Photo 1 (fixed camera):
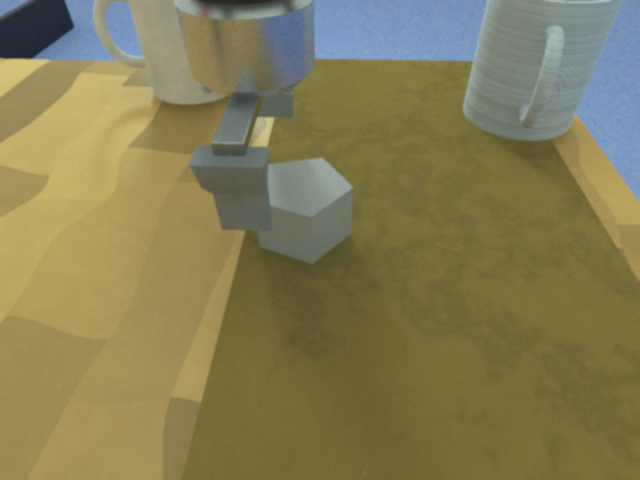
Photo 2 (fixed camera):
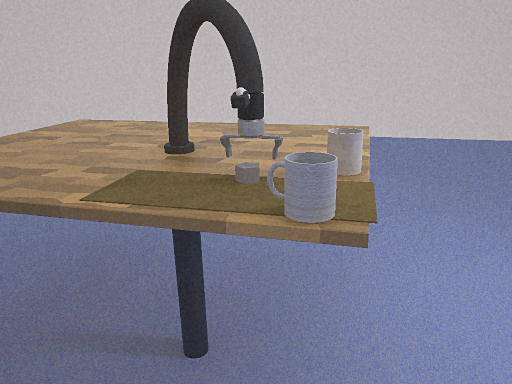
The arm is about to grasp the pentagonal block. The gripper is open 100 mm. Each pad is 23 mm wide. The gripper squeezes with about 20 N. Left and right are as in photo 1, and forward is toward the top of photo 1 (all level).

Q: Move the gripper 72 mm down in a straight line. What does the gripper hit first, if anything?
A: The table
